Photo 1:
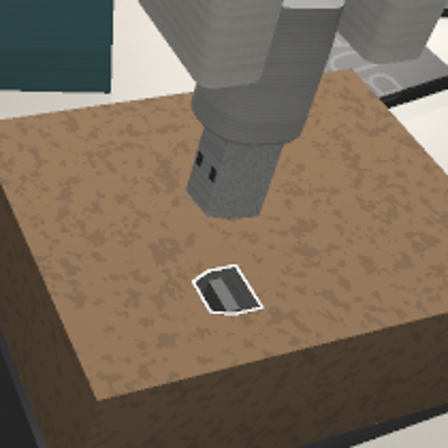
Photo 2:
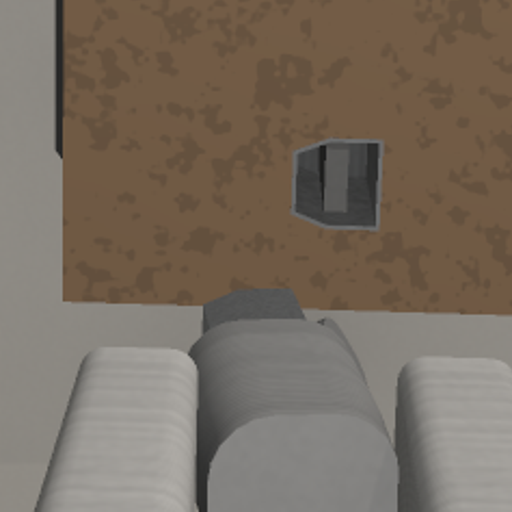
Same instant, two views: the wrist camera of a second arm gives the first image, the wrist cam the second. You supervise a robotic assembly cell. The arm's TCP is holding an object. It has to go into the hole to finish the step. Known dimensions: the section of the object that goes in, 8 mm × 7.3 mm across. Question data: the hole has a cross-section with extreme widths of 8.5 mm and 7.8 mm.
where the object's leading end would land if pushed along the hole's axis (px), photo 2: (245, 212)
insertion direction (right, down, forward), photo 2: [0.02, -0.21, 0.98]

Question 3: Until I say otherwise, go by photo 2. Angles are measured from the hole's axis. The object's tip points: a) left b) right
a

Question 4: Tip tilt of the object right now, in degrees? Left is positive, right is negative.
+8°
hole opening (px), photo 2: (336, 184)
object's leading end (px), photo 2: (246, 336)
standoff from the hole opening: 24 mm
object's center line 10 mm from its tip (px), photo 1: (240, 135)
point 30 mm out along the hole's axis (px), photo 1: (276, 142)
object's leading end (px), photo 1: (219, 202)

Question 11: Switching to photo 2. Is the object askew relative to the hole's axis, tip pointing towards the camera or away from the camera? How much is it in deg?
8 degrees away

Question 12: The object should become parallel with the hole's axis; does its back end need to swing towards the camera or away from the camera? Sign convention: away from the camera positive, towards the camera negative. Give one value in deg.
+8
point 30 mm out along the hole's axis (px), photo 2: (358, 339)
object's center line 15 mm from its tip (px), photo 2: (272, 410)
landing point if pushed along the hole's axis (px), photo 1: (183, 318)

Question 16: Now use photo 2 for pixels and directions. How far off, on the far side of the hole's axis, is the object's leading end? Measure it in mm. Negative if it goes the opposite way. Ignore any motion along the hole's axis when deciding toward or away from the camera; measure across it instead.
+2

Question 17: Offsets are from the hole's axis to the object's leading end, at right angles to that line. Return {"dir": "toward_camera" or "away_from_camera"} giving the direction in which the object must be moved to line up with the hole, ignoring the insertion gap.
{"dir": "toward_camera"}
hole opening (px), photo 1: (225, 291)

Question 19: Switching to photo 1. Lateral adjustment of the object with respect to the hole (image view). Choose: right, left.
Right

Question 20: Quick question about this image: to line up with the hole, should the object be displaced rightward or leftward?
It should be displaced rightward.
